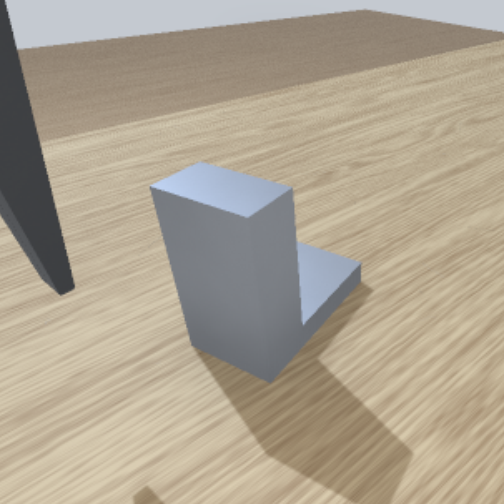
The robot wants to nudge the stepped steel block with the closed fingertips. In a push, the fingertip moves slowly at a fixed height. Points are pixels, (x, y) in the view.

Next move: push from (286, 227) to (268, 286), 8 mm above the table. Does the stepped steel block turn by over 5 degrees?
Yes.
